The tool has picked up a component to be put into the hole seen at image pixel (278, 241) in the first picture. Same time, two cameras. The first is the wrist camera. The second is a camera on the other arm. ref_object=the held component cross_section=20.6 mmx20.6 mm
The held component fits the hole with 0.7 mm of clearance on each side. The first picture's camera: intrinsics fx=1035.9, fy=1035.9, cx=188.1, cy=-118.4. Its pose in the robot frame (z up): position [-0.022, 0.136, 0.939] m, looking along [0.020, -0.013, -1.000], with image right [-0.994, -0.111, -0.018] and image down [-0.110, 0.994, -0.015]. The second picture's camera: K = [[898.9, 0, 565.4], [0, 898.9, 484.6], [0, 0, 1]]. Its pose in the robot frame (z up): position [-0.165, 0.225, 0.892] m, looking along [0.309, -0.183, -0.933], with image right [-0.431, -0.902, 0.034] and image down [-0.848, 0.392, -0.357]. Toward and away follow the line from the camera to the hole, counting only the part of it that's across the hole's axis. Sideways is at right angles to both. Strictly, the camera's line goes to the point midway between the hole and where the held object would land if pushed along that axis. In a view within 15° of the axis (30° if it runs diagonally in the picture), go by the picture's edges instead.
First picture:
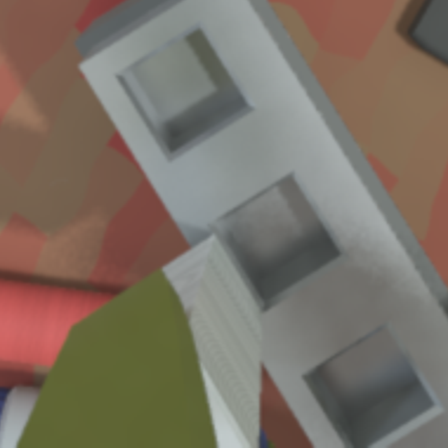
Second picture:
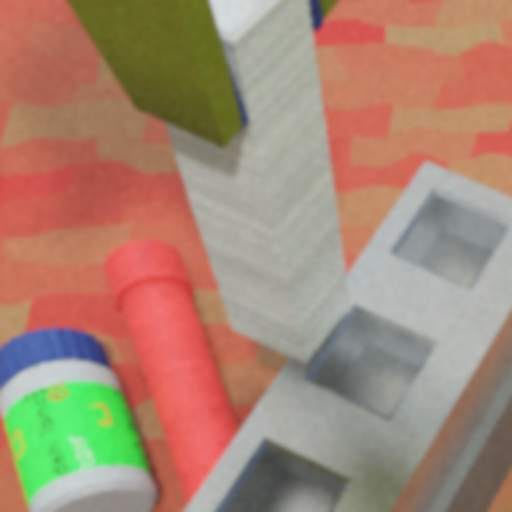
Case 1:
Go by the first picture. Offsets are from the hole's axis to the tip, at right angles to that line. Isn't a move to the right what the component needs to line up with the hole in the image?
Yes
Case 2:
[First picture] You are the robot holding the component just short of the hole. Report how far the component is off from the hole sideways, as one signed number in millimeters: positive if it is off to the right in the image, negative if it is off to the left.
-19.4 mm
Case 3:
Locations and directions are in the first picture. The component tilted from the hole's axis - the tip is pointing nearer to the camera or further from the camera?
further
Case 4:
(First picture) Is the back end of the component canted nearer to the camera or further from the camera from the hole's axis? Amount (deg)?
nearer, 8°
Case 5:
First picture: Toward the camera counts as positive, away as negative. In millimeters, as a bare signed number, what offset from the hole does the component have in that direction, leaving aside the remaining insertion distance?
-10.1
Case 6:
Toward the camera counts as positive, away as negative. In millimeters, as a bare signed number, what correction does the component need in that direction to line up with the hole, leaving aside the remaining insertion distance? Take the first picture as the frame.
10.1
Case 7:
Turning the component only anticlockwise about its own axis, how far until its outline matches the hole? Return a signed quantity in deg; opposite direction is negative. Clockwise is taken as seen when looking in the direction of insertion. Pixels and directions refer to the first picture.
-1
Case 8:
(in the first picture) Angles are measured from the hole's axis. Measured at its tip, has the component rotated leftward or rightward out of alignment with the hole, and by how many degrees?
Rightward, 3°
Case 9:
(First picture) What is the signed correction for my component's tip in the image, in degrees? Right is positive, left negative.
-3°
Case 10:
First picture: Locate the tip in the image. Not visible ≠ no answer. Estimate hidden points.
(201, 296)
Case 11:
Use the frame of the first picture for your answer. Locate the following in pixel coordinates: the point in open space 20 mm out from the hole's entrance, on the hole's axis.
(285, 271)
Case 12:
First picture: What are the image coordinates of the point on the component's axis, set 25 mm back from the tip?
(193, 324)
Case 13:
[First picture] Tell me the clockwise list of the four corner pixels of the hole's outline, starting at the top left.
(215, 226), (293, 177), (342, 256), (264, 305)
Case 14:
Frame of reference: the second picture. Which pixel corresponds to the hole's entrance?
(371, 361)
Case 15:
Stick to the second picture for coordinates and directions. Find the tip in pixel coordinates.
(292, 320)
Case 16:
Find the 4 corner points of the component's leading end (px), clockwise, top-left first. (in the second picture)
(281, 280), (345, 309), (304, 362), (238, 331)
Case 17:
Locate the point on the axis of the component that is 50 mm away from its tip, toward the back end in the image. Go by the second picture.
(257, 165)
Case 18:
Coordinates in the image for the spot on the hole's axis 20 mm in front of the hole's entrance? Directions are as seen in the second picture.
(356, 319)
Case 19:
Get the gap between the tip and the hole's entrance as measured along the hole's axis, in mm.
3.3 mm
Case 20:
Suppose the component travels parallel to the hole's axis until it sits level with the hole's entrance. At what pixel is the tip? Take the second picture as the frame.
(296, 327)
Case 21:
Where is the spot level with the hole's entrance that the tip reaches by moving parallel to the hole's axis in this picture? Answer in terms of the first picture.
(201, 290)
